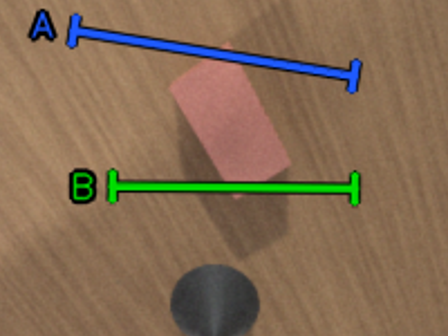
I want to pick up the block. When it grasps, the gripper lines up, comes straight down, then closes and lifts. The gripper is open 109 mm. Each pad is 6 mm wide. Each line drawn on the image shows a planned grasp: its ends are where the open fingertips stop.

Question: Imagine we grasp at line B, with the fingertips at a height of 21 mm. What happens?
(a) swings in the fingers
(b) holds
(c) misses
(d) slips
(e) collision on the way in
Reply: c
